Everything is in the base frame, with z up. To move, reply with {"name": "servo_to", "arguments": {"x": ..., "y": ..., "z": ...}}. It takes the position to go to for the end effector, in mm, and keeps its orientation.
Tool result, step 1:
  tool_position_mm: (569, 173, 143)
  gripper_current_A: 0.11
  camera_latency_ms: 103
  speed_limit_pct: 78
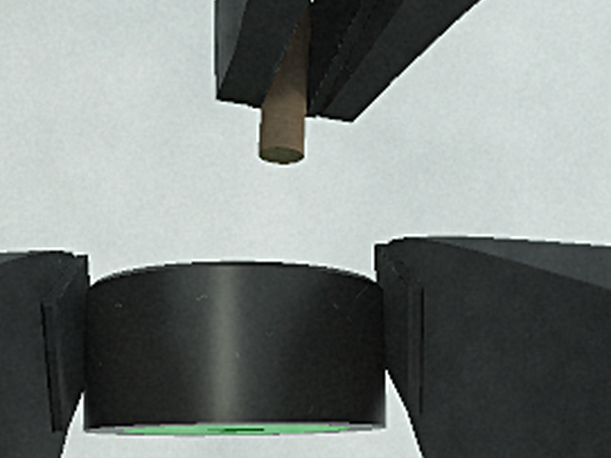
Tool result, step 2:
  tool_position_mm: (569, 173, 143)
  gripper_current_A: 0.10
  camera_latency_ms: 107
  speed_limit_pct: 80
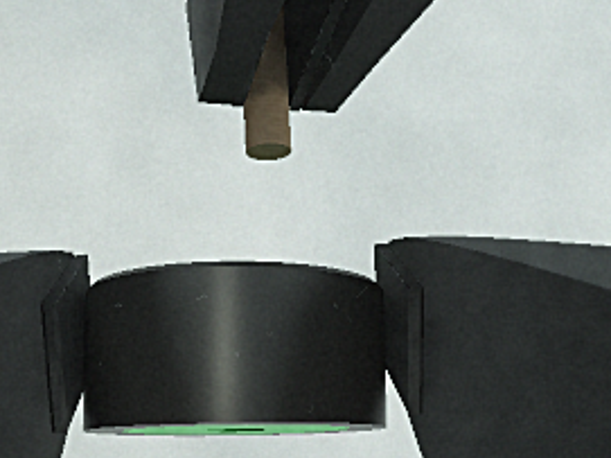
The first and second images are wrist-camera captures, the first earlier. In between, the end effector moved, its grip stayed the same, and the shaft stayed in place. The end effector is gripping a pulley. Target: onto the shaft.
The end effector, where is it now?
(569, 173, 143)
